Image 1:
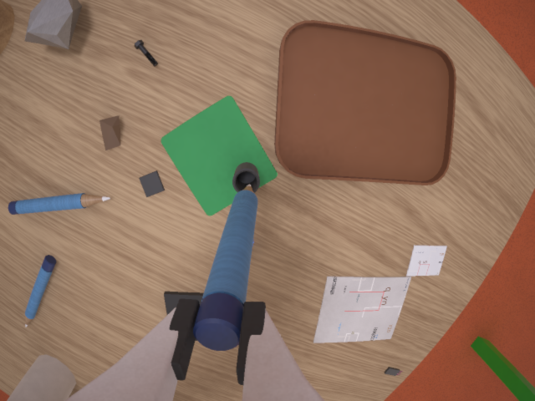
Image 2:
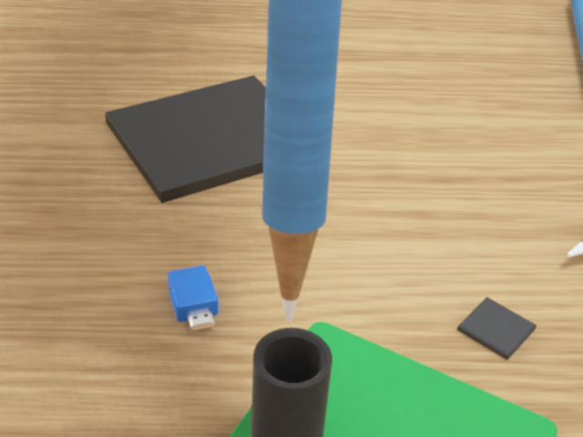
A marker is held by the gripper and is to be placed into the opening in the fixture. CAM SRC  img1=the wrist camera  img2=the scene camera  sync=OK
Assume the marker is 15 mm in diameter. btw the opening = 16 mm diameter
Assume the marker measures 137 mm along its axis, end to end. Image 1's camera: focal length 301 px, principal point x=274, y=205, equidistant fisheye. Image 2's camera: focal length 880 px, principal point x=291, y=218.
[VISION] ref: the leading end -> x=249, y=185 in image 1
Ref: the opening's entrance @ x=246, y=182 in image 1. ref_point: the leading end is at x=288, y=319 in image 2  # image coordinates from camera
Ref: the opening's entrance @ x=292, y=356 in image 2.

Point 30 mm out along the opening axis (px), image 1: x=245, y=190
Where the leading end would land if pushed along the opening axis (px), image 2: x=285, y=361
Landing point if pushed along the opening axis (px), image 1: x=249, y=181
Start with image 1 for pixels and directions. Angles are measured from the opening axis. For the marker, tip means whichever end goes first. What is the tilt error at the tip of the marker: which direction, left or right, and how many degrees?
Right, 5°
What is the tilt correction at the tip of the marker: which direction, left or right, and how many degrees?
Left, 5°
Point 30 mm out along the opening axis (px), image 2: x=299, y=274
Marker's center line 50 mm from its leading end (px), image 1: x=242, y=215
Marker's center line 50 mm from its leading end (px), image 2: x=298, y=138
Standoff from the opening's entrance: 16.1 mm
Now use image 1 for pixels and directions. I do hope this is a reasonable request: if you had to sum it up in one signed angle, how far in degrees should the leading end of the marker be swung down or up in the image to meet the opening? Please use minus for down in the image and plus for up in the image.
-8°
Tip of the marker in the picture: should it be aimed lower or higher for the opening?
lower
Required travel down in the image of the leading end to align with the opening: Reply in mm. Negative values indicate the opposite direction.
0.6
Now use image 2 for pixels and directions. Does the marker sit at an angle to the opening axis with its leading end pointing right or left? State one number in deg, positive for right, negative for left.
1
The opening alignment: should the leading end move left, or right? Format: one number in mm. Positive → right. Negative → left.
1.7
